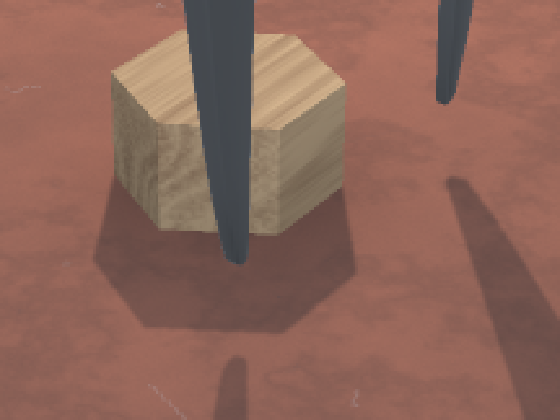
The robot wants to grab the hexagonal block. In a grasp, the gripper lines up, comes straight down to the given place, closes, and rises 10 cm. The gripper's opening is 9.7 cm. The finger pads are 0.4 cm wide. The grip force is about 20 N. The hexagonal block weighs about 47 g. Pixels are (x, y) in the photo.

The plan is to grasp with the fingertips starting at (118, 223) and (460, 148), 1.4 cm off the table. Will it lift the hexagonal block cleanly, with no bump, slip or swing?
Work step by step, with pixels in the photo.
Way in: clear.
The fingers overlap it by 1.7 cm from their tips.
They only catch its edge, so the first finger pushes it aside.
Answer: No
